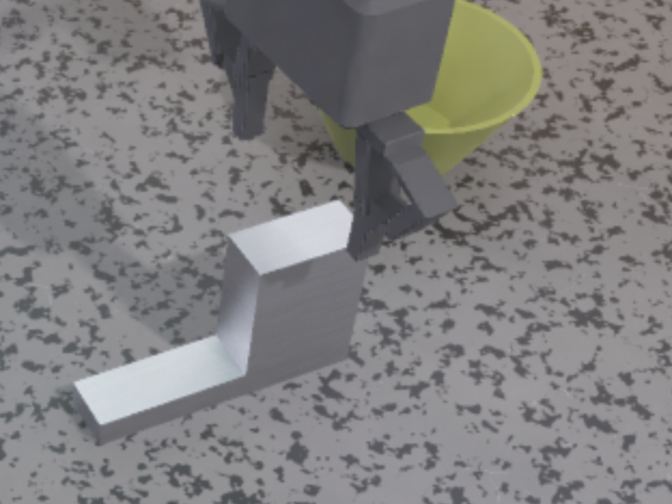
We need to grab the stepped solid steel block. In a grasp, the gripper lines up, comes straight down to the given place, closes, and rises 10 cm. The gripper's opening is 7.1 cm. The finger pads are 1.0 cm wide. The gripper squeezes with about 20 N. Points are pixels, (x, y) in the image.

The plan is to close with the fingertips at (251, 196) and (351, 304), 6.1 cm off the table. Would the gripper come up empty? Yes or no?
No
